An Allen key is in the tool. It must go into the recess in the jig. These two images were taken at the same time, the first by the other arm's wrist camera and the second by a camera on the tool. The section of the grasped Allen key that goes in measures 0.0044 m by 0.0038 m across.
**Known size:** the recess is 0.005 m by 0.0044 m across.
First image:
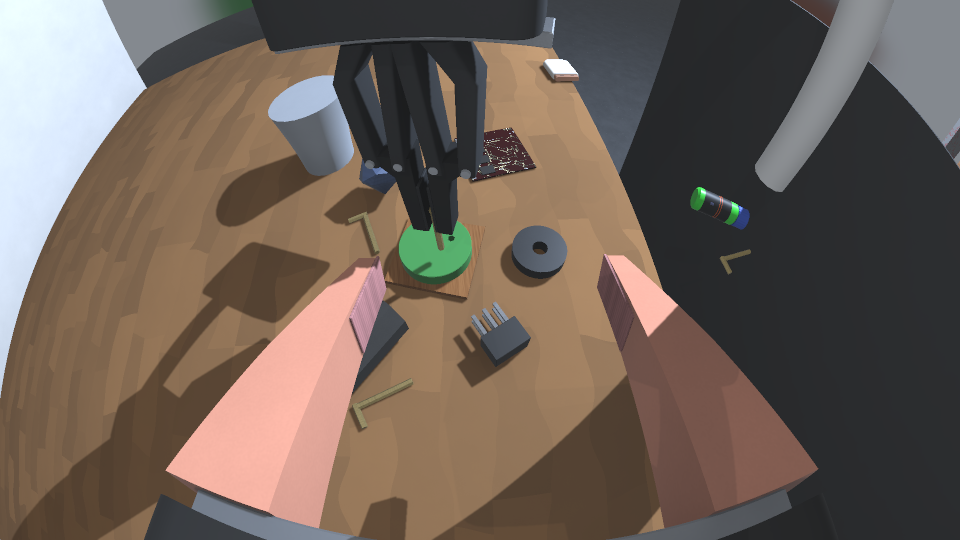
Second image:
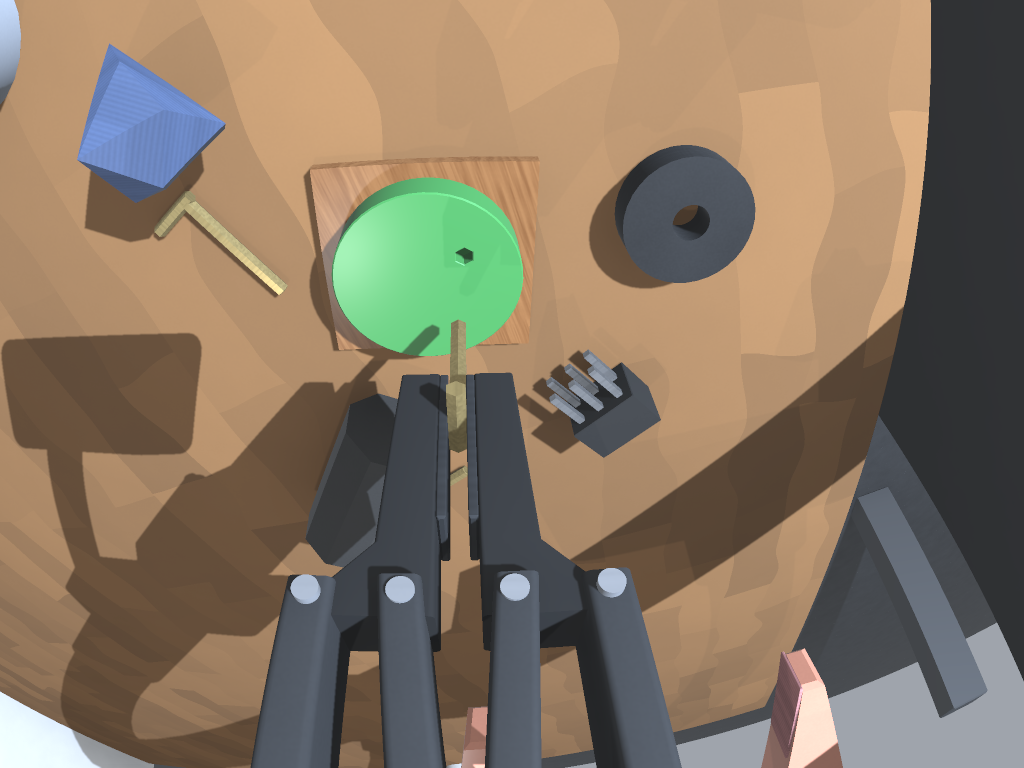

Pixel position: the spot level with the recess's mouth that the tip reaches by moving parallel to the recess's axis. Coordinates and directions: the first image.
x=442, y=255
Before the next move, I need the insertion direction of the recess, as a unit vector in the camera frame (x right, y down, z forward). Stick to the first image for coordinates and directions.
[0.00, 0.50, 0.87]
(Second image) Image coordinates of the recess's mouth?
x=464, y=256
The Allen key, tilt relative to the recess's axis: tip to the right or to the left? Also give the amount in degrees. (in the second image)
1° right
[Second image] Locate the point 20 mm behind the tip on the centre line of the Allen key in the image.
x=458, y=375
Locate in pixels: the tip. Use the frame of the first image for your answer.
x=441, y=248
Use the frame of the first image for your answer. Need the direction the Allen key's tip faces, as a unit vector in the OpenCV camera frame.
[0.02, 0.50, 0.87]
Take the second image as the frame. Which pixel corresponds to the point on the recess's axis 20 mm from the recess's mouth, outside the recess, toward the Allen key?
x=466, y=298
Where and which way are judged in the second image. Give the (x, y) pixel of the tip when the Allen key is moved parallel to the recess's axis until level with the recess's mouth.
x=457, y=305
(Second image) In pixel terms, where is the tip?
x=458, y=325
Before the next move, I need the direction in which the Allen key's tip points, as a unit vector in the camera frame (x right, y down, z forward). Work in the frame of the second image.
[-0.07, -0.66, 0.74]
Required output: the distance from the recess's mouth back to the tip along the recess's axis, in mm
9
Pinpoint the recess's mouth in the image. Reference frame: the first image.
x=451, y=238
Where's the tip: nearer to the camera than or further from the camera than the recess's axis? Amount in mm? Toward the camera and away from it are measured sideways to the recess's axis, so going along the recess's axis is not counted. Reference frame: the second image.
15 mm further
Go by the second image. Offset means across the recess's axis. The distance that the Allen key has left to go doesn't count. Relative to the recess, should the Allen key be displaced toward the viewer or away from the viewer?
Toward the viewer
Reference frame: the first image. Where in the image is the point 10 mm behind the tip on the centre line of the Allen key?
x=439, y=239
